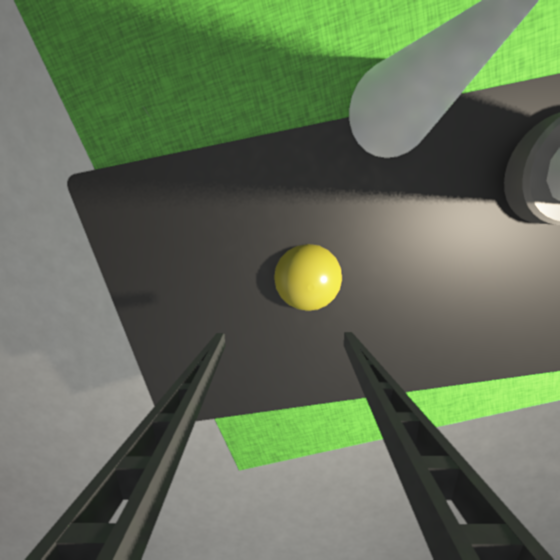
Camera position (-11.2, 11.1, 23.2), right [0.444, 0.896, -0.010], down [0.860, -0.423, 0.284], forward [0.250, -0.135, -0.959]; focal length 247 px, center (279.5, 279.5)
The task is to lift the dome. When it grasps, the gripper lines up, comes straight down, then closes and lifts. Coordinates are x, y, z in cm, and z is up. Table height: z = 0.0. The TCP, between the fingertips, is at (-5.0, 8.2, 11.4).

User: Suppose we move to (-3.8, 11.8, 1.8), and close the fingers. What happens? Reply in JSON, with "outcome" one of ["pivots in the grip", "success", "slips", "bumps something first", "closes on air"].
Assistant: {"outcome": "bumps something first"}

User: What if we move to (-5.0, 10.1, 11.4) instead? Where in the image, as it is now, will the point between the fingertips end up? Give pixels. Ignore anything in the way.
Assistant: (316, 325)

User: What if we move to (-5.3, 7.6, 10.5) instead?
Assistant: (272, 332)

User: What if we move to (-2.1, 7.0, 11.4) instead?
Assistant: (288, 388)

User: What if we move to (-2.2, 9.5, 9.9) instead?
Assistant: (323, 355)
